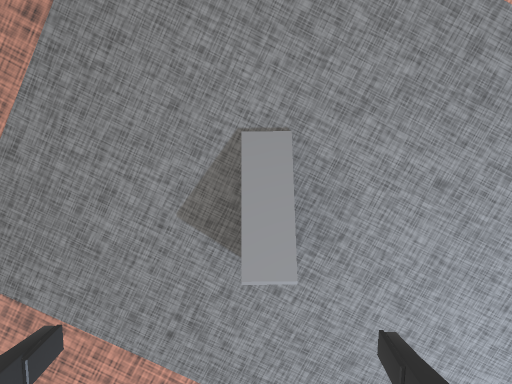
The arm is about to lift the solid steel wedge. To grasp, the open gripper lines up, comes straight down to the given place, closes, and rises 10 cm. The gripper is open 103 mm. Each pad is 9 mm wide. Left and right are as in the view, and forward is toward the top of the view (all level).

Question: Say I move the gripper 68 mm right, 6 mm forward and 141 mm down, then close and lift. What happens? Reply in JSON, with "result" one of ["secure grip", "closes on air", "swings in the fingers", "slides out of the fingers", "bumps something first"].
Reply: {"result": "bumps something first"}

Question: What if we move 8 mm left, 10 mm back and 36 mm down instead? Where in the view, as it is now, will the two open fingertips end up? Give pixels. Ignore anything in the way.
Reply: (86, 314) and (331, 318)
